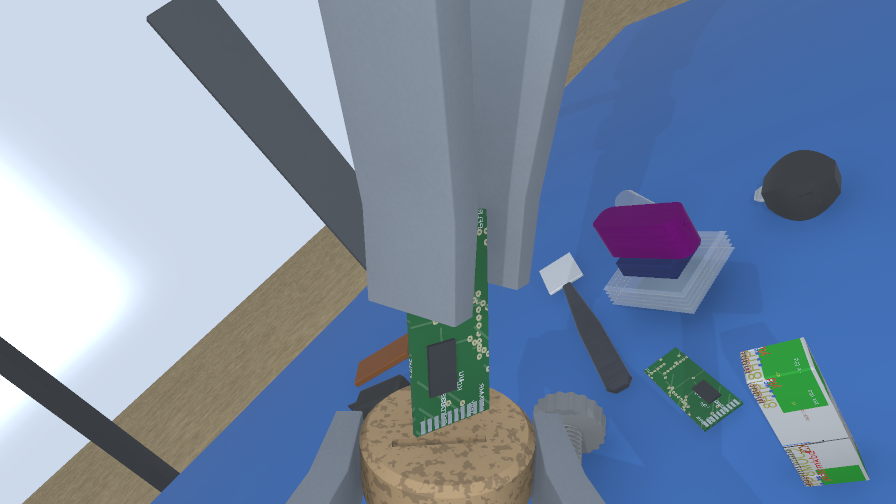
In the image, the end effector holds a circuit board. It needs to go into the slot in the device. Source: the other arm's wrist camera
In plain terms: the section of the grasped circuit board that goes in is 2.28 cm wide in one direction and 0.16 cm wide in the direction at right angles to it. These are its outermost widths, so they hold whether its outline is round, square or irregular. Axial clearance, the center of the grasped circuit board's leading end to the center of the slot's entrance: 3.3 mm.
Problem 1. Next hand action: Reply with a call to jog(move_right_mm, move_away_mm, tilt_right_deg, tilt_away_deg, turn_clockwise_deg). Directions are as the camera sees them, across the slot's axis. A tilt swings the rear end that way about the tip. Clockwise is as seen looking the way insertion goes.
jog(-3.4, -3.3, 2, -6, 29)

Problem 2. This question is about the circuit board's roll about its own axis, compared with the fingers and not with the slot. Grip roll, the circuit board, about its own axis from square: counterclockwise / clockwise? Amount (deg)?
23.2° clockwise
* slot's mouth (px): (439, 440)
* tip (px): (452, 421)
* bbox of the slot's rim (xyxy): [392, 434, 486, 446]
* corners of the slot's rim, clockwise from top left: (392, 439), (485, 434), (486, 442), (392, 446)
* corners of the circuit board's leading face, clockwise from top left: (413, 435), (486, 406), (489, 409), (416, 438)
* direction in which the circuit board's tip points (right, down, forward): [0.03, 0.97, 0.25]
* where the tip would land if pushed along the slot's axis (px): (452, 432)
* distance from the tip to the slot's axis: 4.8 mm
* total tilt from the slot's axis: 6.4°
